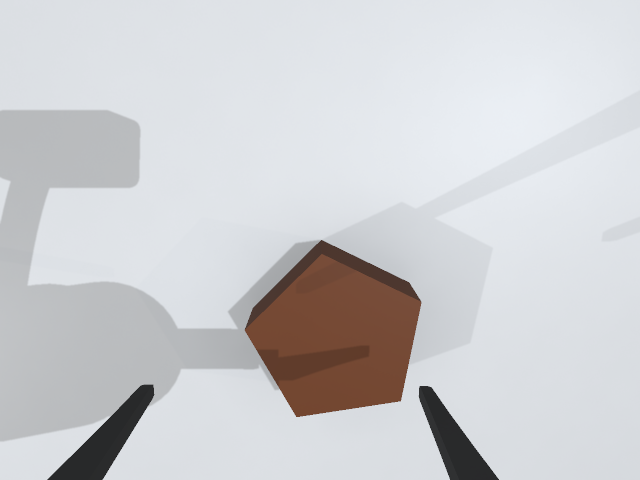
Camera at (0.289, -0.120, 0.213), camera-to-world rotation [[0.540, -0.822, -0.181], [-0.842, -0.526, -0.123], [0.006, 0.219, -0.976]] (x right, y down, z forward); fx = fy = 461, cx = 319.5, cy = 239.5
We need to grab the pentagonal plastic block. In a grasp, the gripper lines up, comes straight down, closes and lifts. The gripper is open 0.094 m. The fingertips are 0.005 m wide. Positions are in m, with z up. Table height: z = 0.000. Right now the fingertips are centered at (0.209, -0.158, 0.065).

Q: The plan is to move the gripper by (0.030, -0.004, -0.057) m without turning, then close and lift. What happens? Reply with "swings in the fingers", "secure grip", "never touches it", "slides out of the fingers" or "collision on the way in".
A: slides out of the fingers

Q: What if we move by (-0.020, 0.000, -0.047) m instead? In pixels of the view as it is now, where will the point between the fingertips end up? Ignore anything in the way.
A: (270, 369)

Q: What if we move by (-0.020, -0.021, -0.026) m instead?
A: (308, 417)

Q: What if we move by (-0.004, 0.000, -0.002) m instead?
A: (281, 395)

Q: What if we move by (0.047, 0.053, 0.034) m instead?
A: (196, 216)
